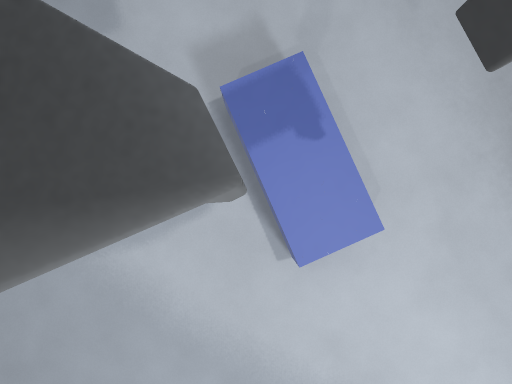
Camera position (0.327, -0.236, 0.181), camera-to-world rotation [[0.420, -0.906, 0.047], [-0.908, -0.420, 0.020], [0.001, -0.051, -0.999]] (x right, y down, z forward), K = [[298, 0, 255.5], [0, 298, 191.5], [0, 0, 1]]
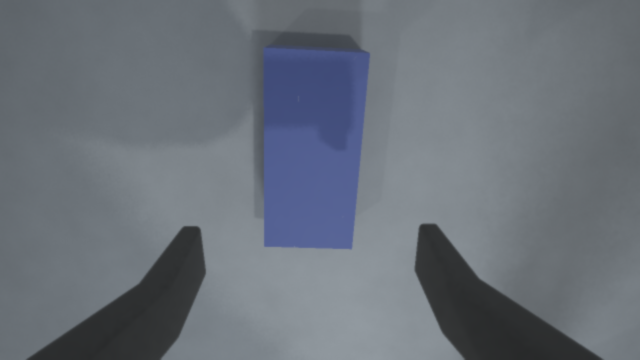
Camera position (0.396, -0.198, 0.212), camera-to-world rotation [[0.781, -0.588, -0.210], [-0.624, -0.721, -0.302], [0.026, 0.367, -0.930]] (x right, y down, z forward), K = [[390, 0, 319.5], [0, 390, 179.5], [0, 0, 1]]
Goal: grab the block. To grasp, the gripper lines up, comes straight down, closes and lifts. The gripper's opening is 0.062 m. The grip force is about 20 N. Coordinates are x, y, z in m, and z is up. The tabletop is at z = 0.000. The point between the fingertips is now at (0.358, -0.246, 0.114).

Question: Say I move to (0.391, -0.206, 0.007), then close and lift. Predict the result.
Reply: It's held firmly, and lifts cleanly.

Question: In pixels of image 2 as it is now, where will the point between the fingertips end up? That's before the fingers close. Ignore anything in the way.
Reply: (309, 46)

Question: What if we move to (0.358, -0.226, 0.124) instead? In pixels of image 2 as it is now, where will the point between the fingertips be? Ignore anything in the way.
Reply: (261, 220)

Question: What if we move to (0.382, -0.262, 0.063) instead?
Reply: (381, 179)
